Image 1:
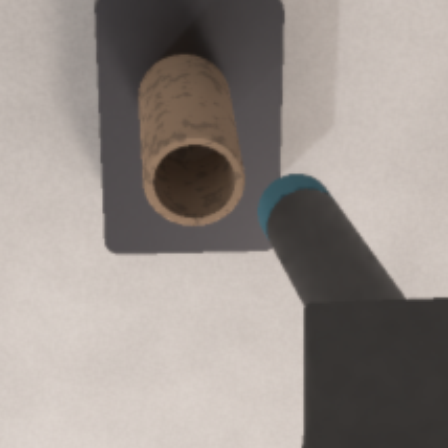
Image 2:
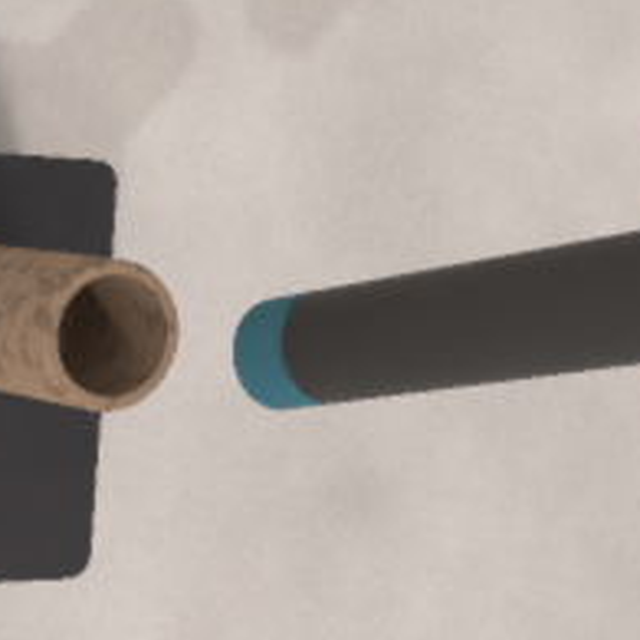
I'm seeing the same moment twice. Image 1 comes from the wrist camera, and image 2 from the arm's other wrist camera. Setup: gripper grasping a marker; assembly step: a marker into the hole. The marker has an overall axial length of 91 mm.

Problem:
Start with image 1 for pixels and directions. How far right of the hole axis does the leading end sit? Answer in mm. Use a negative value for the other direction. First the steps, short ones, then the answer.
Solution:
Leading end at (294, 208), hole at (194, 181)
Gap along the axis ≈ 6.9 mm
Pushed straight in, it lands at (289, 187)
Its miss has a component of 92.4 px right
Scale that way ≈ 6.78 px/mm
Offset = 92.4 / 6.78 = 13.6 mm
So: +13.6

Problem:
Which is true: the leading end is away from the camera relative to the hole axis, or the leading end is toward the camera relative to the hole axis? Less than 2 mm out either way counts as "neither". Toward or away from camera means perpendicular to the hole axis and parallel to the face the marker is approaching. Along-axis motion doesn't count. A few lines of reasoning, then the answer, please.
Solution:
Image 1: leading end at (294, 208), hole at (194, 181)
Image 2: leading end at (272, 355), hole at (113, 335)
Let g be the gap along the axis, d the offset away from image 1's camera, and s the offset to the right in image 1
s ≈ 13.6 mm
In image 1 it looks 5.3 mm out along the axis: 0.44 g + 0.9 d - 0.06 s = 5.3
In image 2 it looks -0.6 mm across the axis (down is positive): 0.96 d - 0.29 s = -0.6
Solving: g = 6.8 mm, d = 3.5 mm
So: away

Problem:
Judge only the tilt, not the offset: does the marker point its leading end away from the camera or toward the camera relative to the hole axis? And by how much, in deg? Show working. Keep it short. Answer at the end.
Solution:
Leading end at (294, 208)
30 mm back along its center line: (336, 275)
If it were straight, that would be at (319, 313)
The difference has a component of 32.4 px toward the camera
At about 6.71 px/mm, that's 32.4 / 6.71 = 4.8 mm
Its rear end leans asin(4.8 / 30) = 9° that way, so its leading end points away from the camera
So: 9° away

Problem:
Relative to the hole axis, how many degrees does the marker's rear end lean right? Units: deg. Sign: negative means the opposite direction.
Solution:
+6
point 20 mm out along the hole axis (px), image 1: (201, 246)
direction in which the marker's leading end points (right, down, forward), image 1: [-0.24, -0.36, 0.90]
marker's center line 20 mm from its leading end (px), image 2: (399, 335)
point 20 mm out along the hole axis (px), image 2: (217, 352)
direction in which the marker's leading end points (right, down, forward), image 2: [-0.68, 0.17, 0.71]
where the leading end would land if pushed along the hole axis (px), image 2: (236, 349)

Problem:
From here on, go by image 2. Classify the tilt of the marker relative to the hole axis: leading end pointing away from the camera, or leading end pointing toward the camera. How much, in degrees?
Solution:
3° toward

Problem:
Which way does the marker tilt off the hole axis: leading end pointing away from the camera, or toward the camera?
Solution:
toward
